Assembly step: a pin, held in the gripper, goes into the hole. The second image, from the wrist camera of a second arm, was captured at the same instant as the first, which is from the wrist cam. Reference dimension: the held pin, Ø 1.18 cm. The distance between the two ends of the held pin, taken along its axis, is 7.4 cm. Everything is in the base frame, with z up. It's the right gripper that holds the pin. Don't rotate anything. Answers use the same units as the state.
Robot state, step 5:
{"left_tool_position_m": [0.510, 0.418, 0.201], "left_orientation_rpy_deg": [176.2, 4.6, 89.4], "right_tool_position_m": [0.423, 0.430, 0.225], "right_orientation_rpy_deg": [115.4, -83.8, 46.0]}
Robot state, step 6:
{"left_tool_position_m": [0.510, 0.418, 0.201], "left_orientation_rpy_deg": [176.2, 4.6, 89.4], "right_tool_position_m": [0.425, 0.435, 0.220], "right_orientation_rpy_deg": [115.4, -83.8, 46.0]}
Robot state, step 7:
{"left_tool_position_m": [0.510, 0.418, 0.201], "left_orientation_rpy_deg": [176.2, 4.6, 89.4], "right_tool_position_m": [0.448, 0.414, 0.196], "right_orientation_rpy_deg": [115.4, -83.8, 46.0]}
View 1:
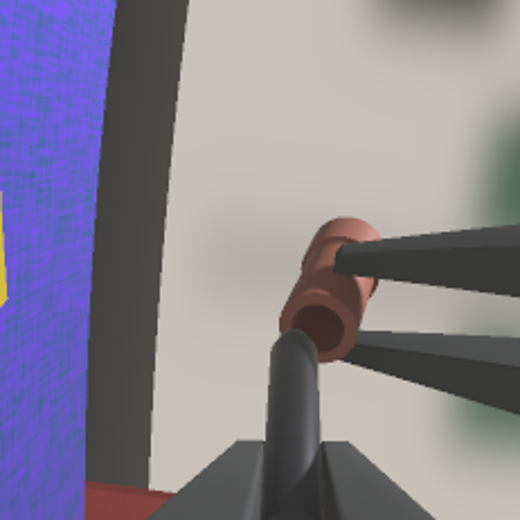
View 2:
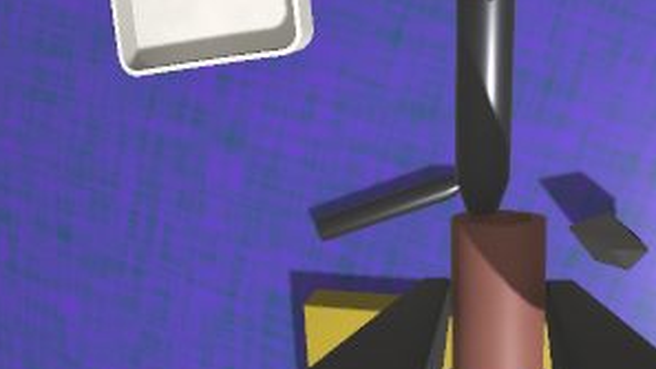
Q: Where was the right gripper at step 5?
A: [0.423, 0.430, 0.225]
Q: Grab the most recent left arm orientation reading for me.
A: [176.2, 4.6, 89.4]
